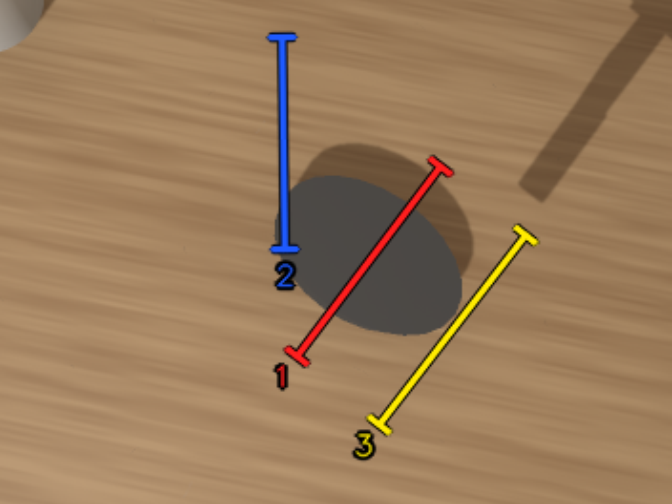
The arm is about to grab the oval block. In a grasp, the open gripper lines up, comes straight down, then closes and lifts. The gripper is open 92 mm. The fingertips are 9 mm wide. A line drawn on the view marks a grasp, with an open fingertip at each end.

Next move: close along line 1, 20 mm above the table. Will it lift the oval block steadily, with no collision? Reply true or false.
true
